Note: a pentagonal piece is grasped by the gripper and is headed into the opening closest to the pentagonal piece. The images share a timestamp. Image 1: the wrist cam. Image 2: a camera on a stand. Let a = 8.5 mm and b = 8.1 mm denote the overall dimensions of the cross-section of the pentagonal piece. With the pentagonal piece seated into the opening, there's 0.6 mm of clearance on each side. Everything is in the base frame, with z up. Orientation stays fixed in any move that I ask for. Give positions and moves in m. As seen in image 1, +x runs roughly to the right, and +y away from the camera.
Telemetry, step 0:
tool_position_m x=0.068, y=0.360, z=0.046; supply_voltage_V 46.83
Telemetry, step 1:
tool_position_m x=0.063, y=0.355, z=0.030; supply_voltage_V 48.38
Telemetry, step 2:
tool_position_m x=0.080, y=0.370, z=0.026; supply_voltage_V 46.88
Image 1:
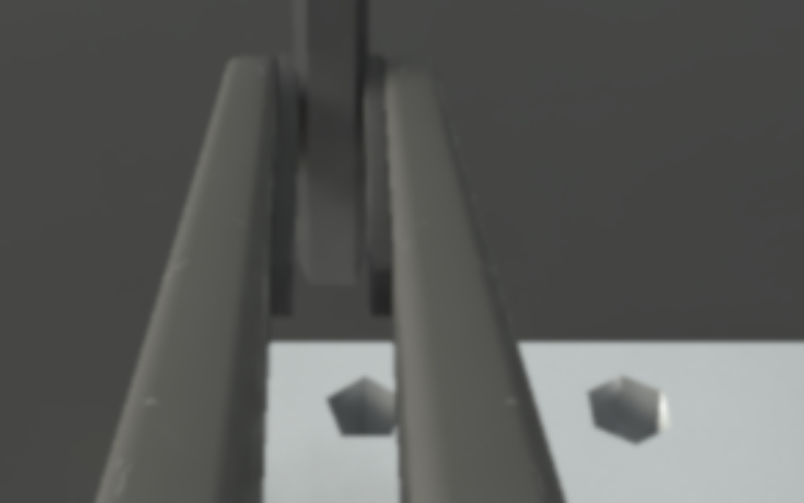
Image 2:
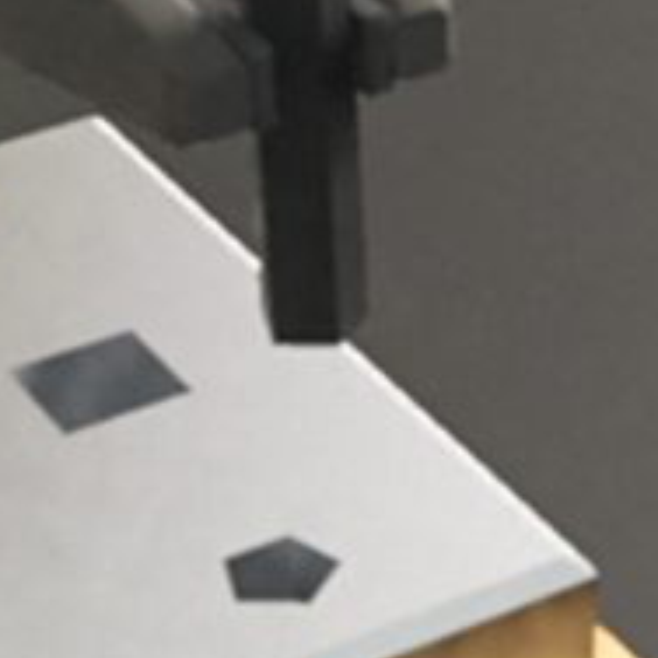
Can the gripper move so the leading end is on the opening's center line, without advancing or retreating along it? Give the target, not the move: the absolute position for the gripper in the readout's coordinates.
x=0.084, y=0.370, z=0.026

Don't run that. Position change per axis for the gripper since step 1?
x=0.017, y=0.015, z=-0.004
